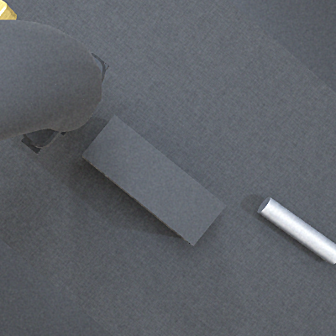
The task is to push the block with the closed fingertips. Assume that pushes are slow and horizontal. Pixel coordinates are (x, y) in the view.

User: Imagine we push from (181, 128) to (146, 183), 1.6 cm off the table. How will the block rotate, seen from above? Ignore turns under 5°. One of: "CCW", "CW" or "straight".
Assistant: straight
